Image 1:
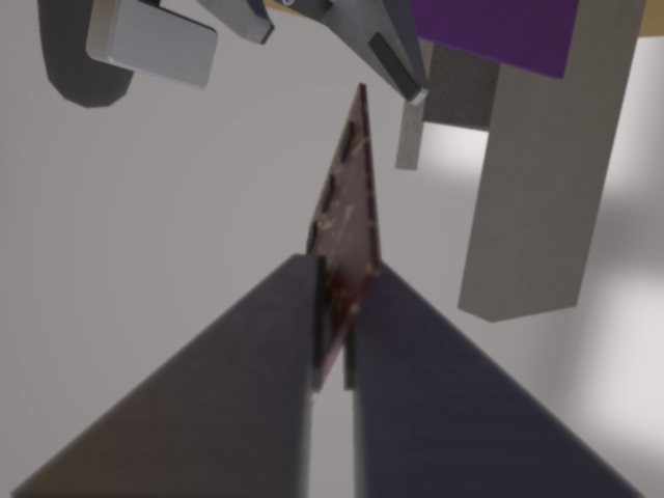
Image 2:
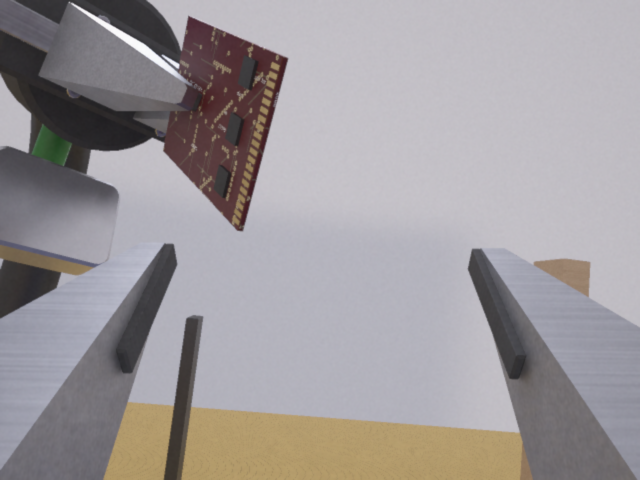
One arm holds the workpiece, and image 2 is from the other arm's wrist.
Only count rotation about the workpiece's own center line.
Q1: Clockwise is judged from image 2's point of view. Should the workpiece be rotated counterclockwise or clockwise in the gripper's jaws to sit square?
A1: Clockwise
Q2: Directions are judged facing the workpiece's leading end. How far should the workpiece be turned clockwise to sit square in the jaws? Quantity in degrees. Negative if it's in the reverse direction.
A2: 16
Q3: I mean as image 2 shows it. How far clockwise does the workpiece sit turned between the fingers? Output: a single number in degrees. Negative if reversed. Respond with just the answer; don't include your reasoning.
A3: -16
